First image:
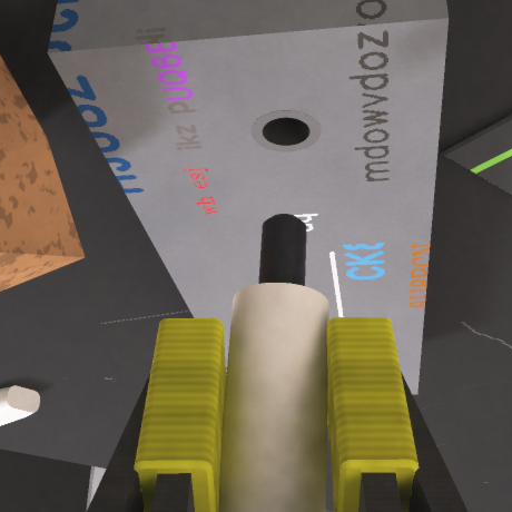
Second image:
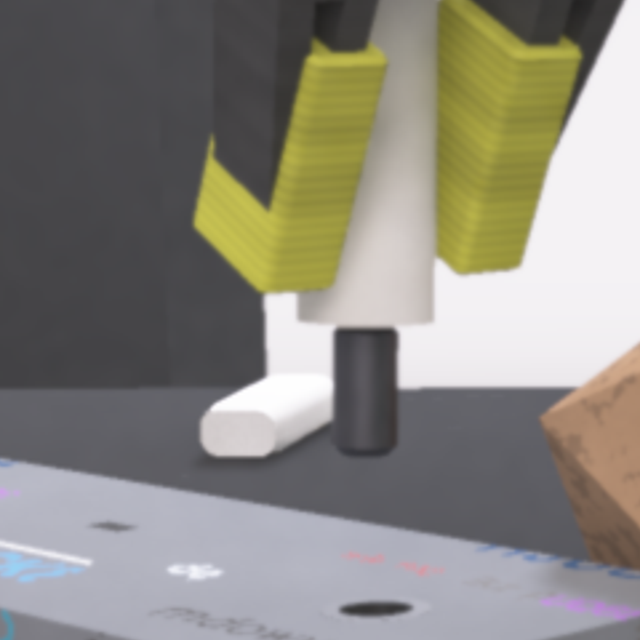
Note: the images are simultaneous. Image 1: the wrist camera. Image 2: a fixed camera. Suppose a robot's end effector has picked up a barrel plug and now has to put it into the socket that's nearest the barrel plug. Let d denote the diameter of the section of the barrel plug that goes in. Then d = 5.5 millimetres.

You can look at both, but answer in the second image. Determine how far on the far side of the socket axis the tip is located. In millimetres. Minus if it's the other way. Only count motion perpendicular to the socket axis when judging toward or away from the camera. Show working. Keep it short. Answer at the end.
The second image: tip at (364, 454), socket at (375, 609)
The first image: tip at (284, 221), socket at (286, 131)
Let g be the gap along the axis, d the offset away from the second image's camera, and s the offset to the right in the second image
s ≈ -0.5 mm
In the second image it looks 12.7 mm out along the axis: 0.98 g + 0.21 d = 12.7
In the first image it looks -0.1 mm across the axis (right is positive): -0.56 d - 0.83 s = -0.1
Solving: g = 12.8 mm, d = 0.9 mm
Answer: +0.9

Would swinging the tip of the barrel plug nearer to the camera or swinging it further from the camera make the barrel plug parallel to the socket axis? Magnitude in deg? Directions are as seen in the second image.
1° further
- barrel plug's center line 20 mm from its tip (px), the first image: (277, 377)
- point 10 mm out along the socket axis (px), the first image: (286, 197)
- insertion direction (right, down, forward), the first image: [0.01, -0.86, 0.51]
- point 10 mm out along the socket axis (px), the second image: (372, 490)
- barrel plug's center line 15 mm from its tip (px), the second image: (366, 272)
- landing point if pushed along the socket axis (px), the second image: (369, 606)
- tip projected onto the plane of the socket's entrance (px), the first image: (284, 137)

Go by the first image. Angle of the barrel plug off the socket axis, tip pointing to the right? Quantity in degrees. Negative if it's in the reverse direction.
+2

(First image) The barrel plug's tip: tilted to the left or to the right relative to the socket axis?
right
